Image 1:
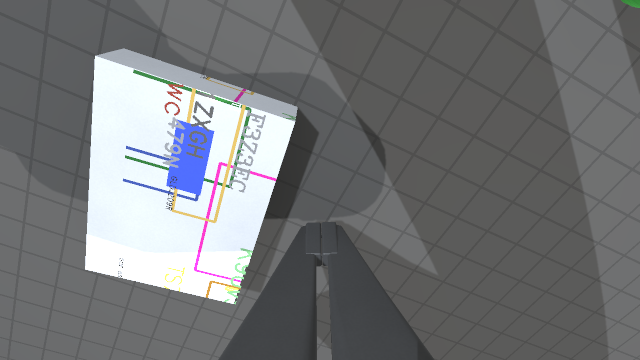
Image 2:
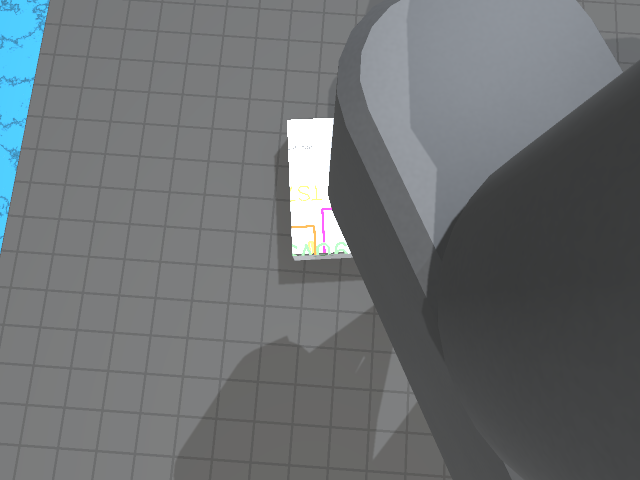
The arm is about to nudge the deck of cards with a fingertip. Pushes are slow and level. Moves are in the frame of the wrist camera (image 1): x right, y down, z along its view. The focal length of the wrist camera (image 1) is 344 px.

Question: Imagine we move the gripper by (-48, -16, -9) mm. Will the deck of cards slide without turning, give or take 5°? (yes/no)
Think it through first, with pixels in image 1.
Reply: The push goes from (321, 227) to (212, 195).
In image 1, it goes mostly left.
The center of mass is at (186, 191).
The push's line passes through the center of mass.
Pushing left, through the center of mass, slides it with almost no turn.
Answer: yes

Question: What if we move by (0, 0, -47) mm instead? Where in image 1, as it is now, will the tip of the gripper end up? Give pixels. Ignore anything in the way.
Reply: (321, 247)

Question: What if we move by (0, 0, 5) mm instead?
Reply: (321, 226)
